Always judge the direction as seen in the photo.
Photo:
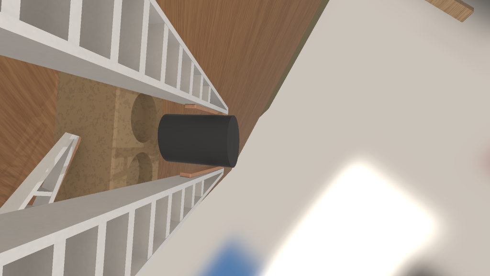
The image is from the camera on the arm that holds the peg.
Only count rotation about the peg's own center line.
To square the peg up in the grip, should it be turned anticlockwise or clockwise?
Clockwise
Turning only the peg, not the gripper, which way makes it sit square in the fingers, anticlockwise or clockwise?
Clockwise
